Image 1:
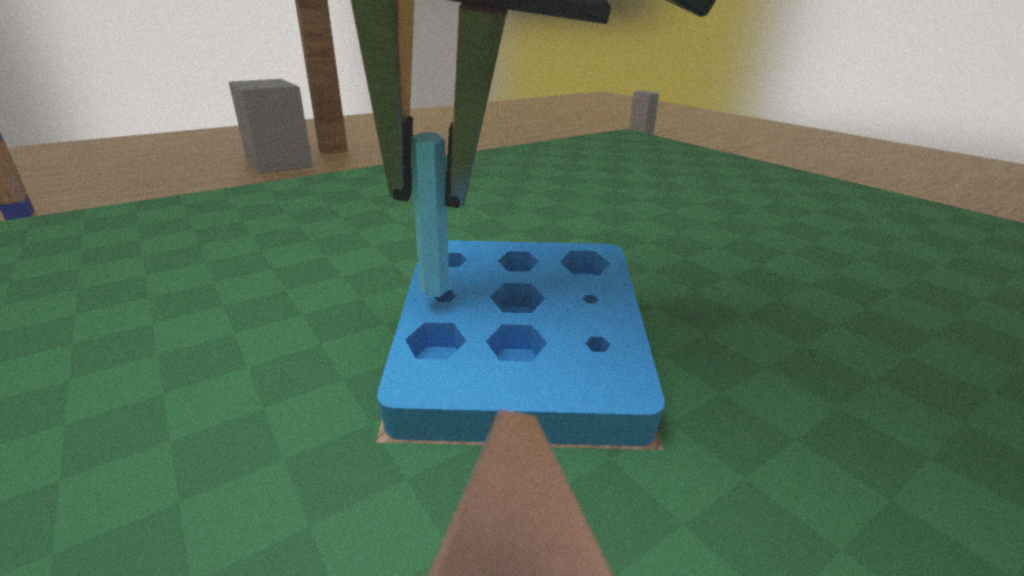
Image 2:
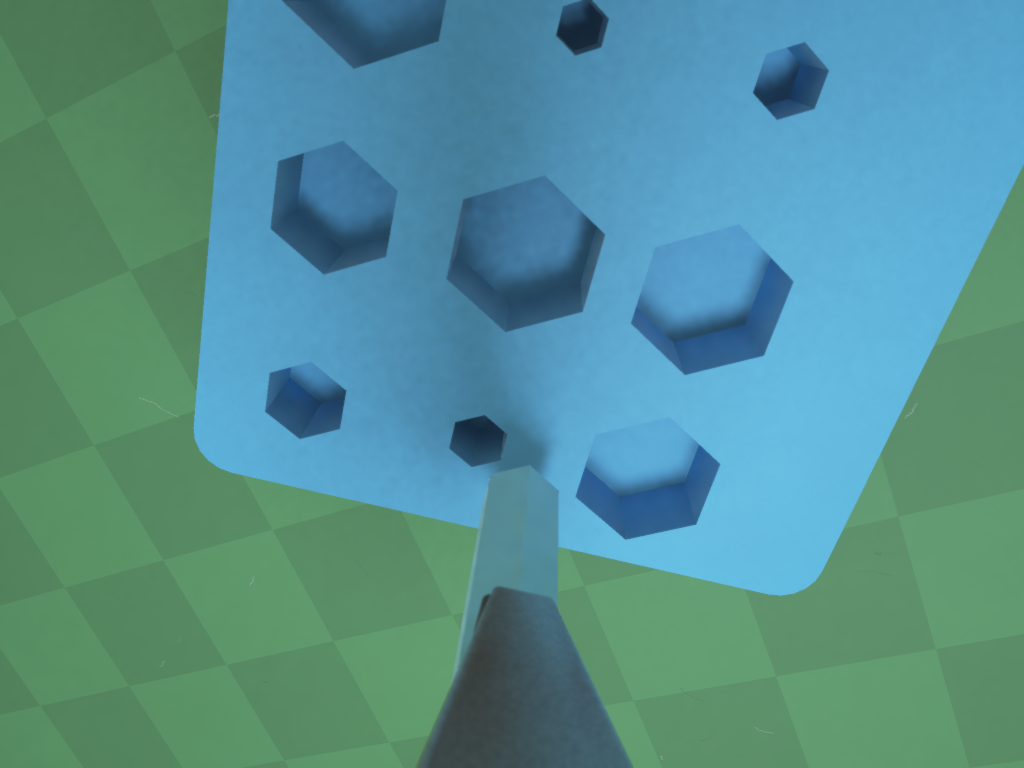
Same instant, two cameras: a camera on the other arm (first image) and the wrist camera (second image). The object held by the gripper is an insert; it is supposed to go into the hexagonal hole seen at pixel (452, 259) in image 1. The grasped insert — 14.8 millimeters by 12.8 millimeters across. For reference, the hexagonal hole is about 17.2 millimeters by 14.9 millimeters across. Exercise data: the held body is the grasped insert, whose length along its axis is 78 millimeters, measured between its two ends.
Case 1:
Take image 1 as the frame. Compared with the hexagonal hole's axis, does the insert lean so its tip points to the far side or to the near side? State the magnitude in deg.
1 degree to the near side

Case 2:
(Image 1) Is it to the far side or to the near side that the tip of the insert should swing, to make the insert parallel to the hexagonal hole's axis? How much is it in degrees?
1 degree to the far side

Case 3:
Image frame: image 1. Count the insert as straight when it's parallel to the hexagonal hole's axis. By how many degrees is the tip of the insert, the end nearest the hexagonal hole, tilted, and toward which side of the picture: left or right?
2° to the left

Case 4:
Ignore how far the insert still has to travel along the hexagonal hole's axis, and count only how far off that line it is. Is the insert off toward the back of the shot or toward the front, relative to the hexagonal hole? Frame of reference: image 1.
Toward the front

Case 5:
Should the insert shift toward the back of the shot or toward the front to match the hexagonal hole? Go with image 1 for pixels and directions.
Toward the back
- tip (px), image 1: [434, 290]
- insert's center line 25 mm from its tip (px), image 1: [432, 247]
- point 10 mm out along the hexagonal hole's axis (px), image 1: [451, 244]
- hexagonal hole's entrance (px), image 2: [305, 401]
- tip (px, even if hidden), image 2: [520, 496]
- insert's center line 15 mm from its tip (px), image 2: [516, 541]
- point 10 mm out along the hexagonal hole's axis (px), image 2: [290, 425]
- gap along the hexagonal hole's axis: 0.011 m
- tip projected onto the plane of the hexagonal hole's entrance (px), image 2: [522, 466]
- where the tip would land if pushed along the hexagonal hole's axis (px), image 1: [436, 307]
